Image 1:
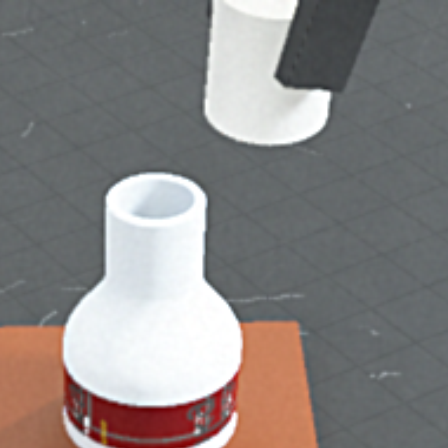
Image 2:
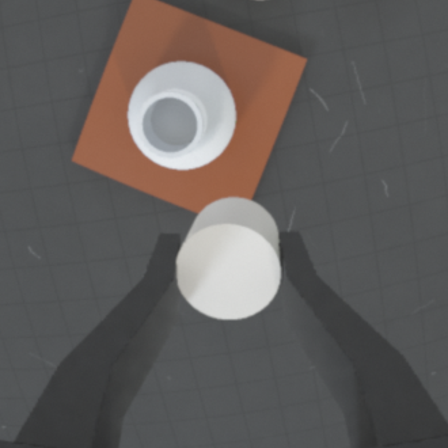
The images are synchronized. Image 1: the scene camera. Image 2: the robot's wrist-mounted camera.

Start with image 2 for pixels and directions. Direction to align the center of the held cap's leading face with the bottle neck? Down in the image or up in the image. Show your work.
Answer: Leading end at (234, 239), bottle neck at (169, 125)
Gap along the axis ≈ 2.6 mm
Pushed straight on, it lands at (234, 236)
Its miss has a component of 111.4 px down in the image
Scale that way ≈ 3.26 px/mm
Offset = 111.4 / 3.26 = 34.2 mm
Final answer: Up
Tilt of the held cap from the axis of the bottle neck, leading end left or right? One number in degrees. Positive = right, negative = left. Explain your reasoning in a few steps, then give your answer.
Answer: Leading end at (234, 239)
20 mm back along its center line: (229, 262)
If it were straight, that would be at (234, 261)
The difference has a component of 4.7 px left
At about 3.82 px/mm, that's 4.7 / 3.82 = 1.2 mm
Its tail end leans asin(1.2 / 20) = 3° that way, so its leading end points right
Final answer: 3
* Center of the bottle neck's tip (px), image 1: (155, 198)
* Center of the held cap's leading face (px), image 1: (265, 112)
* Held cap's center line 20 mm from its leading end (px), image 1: (275, 23)
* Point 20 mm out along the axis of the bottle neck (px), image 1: (158, 107)
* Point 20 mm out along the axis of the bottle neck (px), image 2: (160, 132)
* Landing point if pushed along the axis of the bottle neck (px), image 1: (264, 123)
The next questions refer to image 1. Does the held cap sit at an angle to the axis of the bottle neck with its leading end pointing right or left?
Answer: Left
